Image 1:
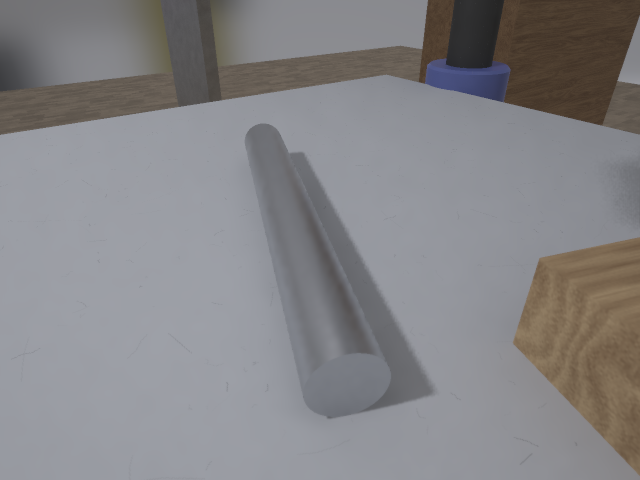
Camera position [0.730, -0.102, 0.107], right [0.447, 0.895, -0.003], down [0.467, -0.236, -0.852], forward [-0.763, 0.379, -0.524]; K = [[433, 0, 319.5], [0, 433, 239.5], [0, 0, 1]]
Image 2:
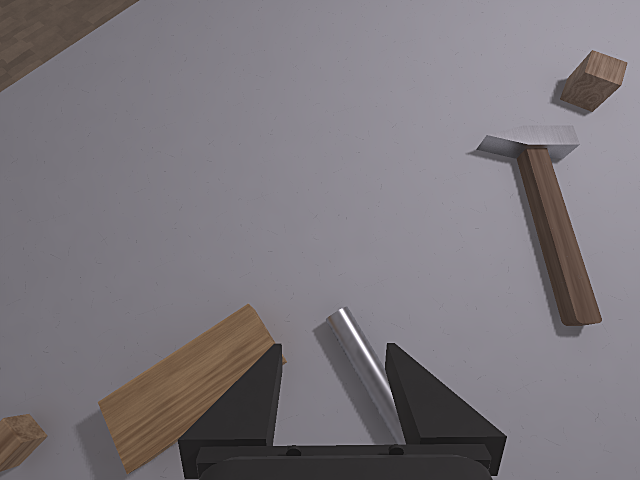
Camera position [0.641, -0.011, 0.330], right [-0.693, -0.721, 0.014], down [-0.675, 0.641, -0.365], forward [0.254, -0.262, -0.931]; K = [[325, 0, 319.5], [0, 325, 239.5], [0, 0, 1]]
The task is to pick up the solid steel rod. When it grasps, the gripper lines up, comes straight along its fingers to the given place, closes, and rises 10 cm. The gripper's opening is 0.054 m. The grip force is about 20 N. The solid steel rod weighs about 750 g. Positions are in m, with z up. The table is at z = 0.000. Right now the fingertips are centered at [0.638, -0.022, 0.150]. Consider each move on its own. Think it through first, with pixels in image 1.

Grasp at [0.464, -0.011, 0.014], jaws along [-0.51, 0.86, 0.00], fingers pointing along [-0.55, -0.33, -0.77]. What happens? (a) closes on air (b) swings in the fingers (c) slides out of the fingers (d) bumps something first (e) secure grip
Open fingertips: [234, 151] and [286, 129]
Their height above the table: 0.014 m
Way in: a finger hits the solid steel rod at [255, 144].
Answer: d

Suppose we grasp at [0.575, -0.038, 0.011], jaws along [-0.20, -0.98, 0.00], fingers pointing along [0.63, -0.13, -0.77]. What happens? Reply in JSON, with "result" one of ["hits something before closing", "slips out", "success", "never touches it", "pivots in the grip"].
Open fingertips: [231, 234] and [350, 218]
Their height above the table: 0.011 m
Way in: clear.
The fingers overlap it by 0.024 m from their tips.
Width at the pads: 0.024 m
Once gripped, the pads press on it head-on.
Weight: about 750 g
Center of mass: [287, 212]
The pads can hold that.
Answer: {"result": "success"}
